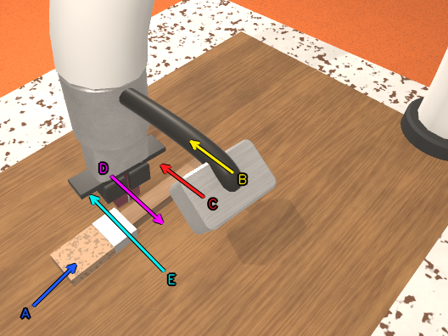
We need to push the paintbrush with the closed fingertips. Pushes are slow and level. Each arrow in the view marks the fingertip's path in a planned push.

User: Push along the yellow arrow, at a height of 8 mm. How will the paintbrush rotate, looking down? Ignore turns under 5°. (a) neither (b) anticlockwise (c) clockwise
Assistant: b
